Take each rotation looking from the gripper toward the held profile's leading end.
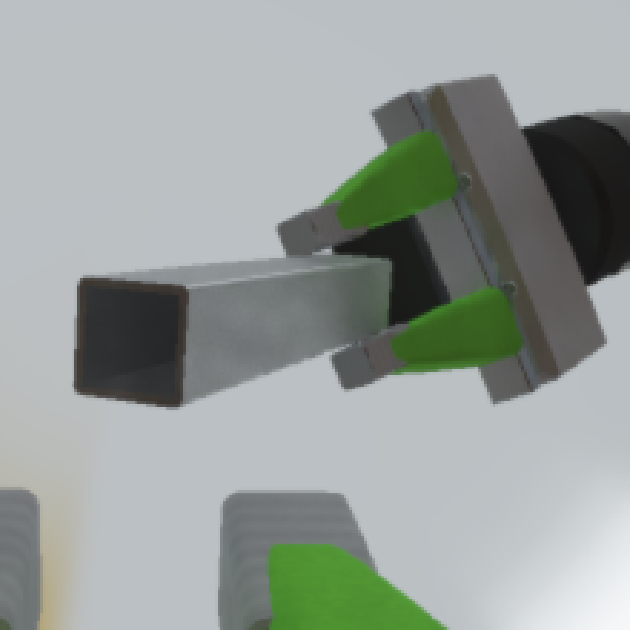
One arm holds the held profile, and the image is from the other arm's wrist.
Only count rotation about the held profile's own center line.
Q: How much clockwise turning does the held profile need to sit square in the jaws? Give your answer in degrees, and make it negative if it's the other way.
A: 27.3
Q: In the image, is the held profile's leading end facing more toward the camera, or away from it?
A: toward
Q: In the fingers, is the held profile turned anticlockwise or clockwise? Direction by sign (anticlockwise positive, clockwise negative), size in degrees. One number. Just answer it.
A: 27.3
